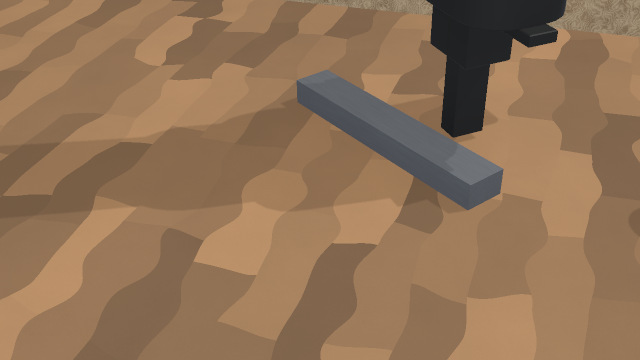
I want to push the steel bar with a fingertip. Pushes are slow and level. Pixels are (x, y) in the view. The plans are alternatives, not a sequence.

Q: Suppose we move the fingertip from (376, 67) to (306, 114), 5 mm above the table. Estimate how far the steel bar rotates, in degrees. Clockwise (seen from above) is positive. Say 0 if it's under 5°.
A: -29

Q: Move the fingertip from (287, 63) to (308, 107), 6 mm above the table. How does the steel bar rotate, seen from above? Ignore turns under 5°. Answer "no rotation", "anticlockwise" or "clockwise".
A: anticlockwise

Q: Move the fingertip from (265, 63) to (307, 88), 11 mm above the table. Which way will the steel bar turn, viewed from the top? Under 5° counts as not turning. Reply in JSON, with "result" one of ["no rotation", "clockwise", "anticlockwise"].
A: {"result": "no rotation"}

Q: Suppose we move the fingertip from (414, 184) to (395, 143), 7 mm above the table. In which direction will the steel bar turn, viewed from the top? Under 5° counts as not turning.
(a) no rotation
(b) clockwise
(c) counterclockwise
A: c

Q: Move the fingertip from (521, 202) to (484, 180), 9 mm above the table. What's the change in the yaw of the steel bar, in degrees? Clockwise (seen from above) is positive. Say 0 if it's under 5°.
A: 0
